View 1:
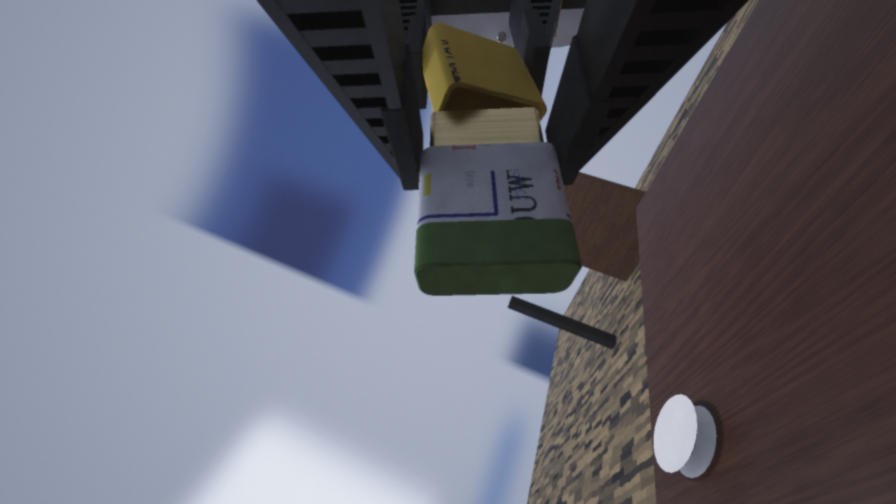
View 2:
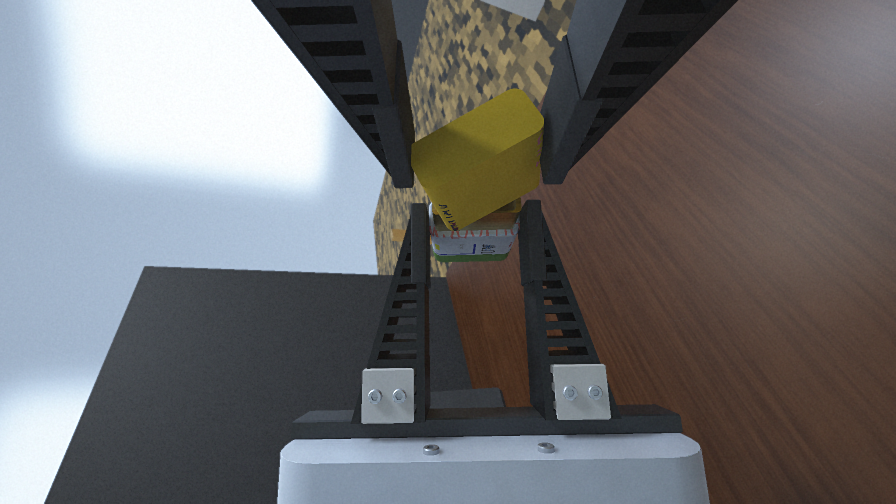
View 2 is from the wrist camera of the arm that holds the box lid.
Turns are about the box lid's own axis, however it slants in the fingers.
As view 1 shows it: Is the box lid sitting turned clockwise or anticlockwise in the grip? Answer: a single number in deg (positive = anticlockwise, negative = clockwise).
-25

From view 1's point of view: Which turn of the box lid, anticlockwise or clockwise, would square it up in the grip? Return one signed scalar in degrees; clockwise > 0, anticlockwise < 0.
-25
